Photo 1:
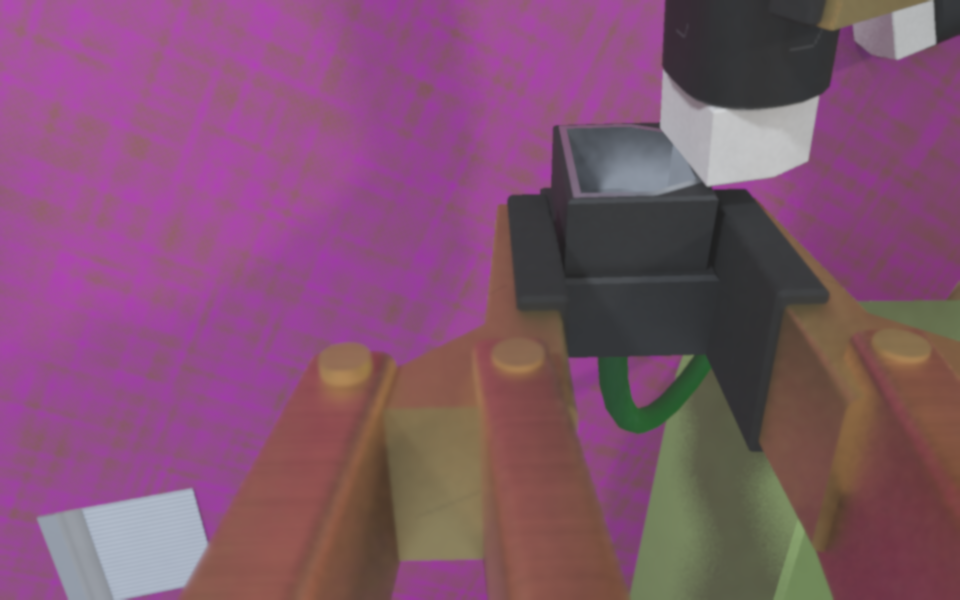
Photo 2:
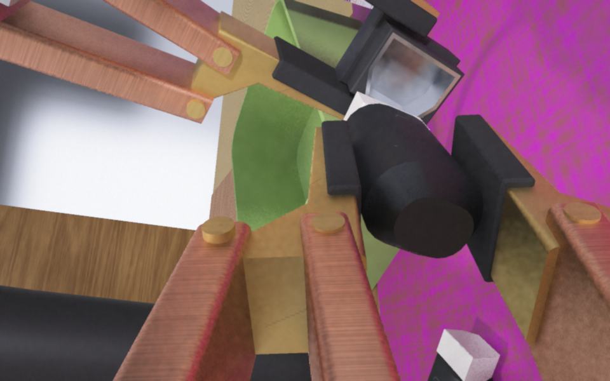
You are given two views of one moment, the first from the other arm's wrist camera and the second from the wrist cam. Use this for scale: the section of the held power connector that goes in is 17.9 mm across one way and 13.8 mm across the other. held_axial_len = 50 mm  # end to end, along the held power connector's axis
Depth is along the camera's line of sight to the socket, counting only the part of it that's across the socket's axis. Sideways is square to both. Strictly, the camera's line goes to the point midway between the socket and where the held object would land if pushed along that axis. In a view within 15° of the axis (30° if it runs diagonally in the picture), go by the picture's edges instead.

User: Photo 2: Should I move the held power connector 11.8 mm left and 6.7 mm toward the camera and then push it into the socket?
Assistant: Not yet. That move goes the wrong way. Swing the held power connector's back end 4° left, pivoting on its leading end. Turn it 7° clockwise, as seen from its back end. Shift the held power connector 11.8 mm right and 6.7 mm toward the camera. Then slide it straight in.
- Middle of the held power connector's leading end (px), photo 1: [733, 149]
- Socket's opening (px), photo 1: [628, 157]
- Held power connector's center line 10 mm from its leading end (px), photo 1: [741, 73]
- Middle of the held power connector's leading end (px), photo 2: [376, 128]
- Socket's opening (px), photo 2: [407, 83]
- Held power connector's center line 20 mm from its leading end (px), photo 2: [393, 159]
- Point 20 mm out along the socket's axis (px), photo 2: [425, 111]
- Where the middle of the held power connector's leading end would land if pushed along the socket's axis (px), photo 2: [375, 127]
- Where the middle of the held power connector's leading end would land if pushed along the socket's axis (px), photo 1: [732, 154]
